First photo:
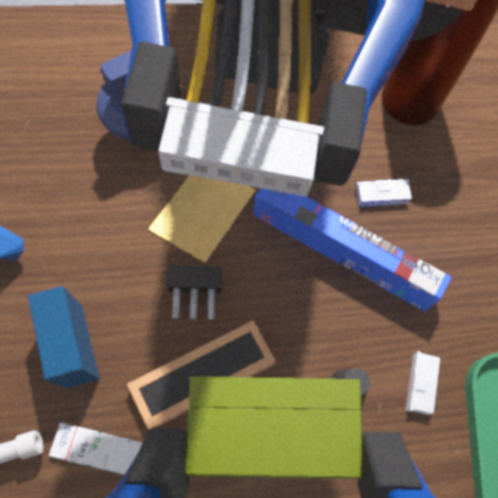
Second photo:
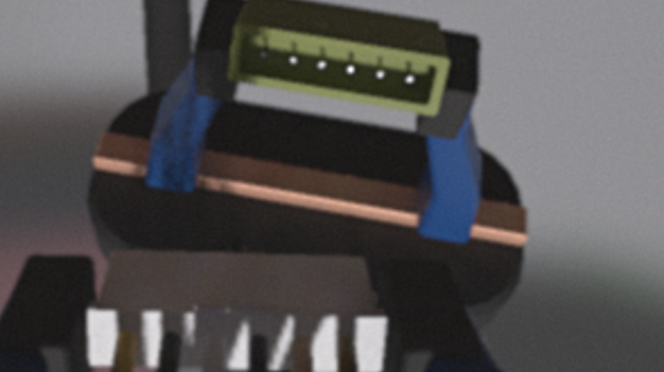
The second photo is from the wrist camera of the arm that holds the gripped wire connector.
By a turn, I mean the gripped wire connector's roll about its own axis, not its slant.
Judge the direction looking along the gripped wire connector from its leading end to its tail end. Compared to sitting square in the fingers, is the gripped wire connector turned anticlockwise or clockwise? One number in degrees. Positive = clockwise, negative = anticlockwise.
-0.9
